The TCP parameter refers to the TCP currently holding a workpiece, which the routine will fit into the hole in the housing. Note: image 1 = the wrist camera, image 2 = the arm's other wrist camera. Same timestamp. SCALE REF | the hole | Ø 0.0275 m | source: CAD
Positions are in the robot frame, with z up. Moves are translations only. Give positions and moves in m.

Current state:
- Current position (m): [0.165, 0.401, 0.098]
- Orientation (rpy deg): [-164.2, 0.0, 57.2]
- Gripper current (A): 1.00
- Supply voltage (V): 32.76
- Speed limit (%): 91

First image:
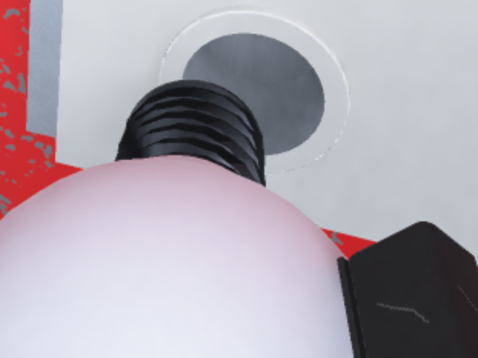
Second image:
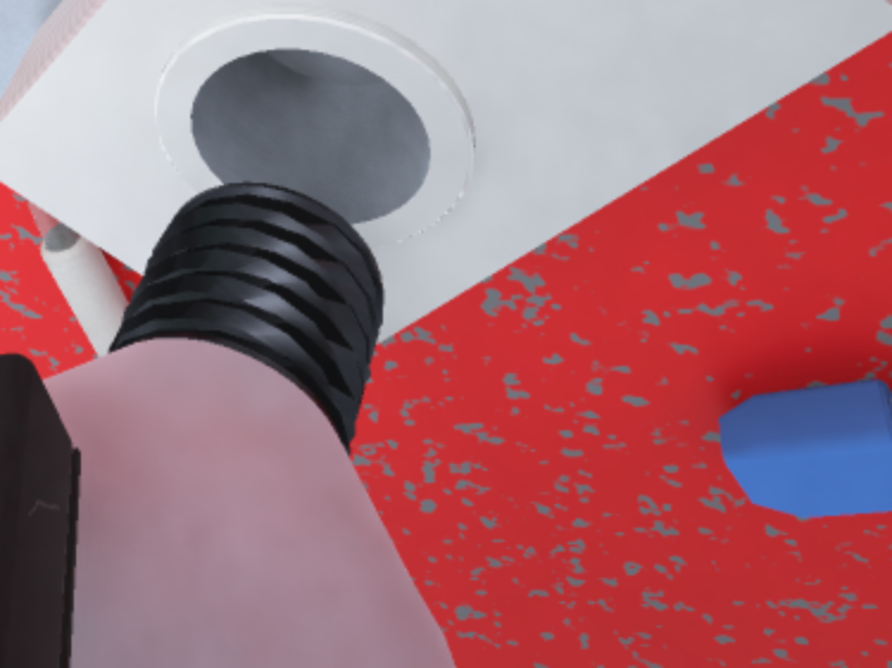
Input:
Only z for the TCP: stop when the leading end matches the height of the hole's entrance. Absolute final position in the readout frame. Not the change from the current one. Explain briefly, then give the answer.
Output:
Now at [0.165, 0.401, 0.098]
Move by [0.000, 0.000, -0.012]
x: 0.165 + 0.000 = 0.165
y: 0.401 + 0.000 = 0.401
z: 0.098 - 0.012 = 0.086
Final answer: [0.165, 0.401, 0.086]
